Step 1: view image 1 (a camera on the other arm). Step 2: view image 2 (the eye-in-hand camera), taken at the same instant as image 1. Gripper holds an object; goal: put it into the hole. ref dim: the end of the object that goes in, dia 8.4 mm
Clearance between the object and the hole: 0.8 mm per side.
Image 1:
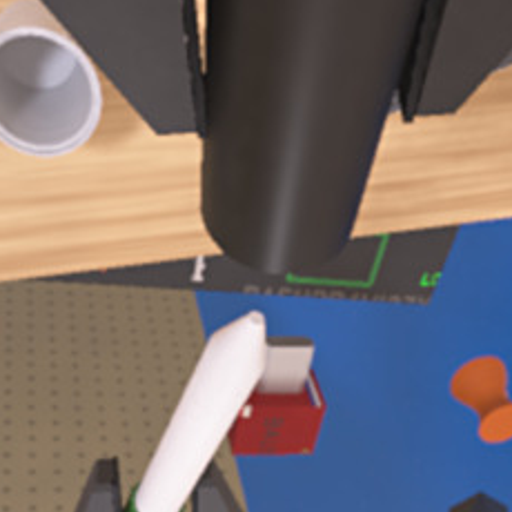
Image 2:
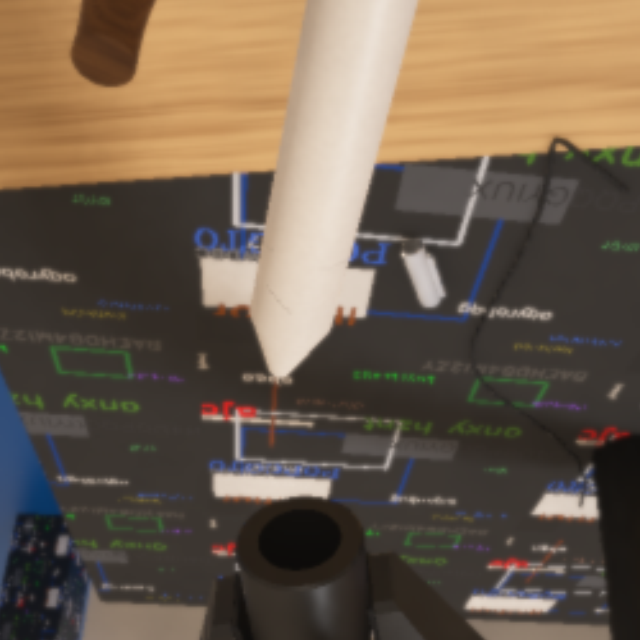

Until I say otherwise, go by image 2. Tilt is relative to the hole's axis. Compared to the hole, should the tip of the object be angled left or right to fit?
Right.

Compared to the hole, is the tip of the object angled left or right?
Left.

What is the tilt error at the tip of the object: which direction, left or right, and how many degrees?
Left, 15°

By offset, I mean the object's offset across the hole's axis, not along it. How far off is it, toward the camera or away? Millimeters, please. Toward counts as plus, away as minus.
-2.5 mm

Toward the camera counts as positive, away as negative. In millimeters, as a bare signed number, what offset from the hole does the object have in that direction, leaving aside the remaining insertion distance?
-2.5

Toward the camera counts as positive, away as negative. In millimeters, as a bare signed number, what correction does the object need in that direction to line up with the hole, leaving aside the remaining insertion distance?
2.5

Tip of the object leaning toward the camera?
No

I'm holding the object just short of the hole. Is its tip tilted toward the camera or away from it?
Away from the camera.
